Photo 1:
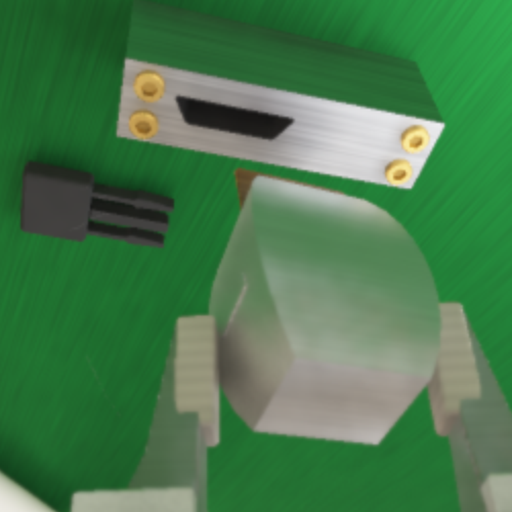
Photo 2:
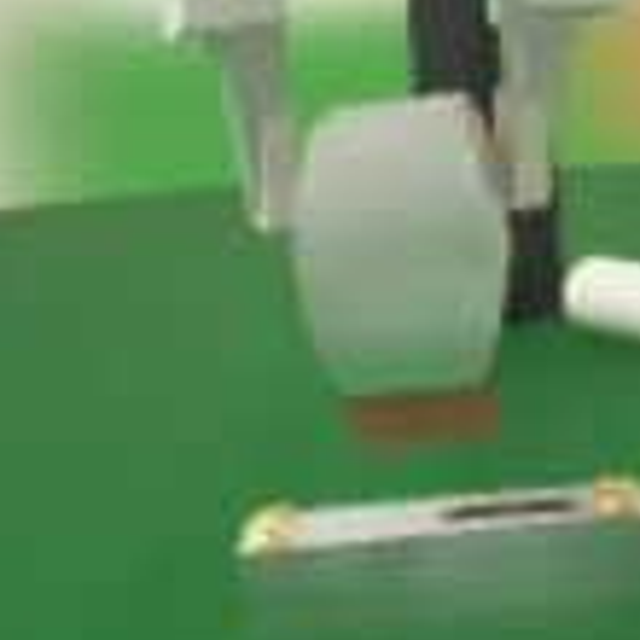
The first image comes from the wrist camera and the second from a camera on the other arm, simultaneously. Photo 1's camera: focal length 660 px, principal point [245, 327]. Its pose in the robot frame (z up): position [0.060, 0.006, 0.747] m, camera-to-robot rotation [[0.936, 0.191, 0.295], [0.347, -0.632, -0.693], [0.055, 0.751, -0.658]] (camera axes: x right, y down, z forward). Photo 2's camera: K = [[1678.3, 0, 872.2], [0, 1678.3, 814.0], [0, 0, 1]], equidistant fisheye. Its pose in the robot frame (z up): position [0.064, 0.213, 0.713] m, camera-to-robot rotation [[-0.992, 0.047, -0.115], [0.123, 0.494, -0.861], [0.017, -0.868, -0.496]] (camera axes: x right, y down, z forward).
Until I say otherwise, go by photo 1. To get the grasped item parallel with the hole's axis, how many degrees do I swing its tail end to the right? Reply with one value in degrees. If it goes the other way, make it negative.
-3.0
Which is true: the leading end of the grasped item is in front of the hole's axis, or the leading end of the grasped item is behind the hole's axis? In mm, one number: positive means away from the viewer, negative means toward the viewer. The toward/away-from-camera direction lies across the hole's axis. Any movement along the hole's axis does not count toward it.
11.9
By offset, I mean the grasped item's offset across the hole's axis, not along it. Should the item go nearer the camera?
Yes
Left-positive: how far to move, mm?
10.0 mm
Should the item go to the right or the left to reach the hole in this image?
The left
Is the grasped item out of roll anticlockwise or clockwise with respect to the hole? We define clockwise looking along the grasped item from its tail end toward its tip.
clockwise
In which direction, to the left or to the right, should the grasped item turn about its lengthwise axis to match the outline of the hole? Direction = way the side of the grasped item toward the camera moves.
left
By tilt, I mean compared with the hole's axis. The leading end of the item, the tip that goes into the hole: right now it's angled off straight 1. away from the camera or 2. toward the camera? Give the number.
1
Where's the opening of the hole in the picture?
[233, 119]
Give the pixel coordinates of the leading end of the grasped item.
[286, 190]
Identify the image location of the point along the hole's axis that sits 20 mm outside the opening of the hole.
[237, 173]
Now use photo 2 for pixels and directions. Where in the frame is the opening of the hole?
[509, 509]
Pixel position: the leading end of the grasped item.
[427, 438]
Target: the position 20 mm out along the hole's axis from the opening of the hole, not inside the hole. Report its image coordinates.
[502, 399]
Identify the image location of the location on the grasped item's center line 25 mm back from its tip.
[411, 303]
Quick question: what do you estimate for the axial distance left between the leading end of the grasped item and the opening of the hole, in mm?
12.0
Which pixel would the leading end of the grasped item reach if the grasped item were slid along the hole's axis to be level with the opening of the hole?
[433, 502]
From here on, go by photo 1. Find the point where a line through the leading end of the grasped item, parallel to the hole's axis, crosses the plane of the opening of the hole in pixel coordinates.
[282, 159]
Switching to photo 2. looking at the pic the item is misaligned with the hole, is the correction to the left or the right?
to the right
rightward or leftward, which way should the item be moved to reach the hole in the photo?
rightward
